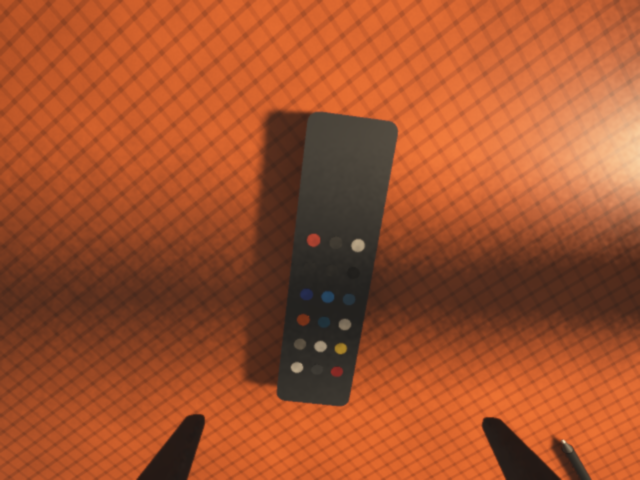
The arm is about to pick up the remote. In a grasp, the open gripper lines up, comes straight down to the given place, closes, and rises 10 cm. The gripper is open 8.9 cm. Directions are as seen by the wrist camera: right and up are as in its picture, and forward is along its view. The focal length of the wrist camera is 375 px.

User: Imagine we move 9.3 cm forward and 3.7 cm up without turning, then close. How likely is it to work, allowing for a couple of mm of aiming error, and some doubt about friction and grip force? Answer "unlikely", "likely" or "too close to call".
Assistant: likely

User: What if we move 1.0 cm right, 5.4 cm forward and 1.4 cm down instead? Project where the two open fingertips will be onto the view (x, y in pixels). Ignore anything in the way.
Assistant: (261, 393) and (453, 395)

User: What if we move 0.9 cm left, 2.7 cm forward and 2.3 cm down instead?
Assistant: (203, 445) and (430, 447)

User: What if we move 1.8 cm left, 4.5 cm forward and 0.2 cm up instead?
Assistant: (195, 366) and (397, 368)
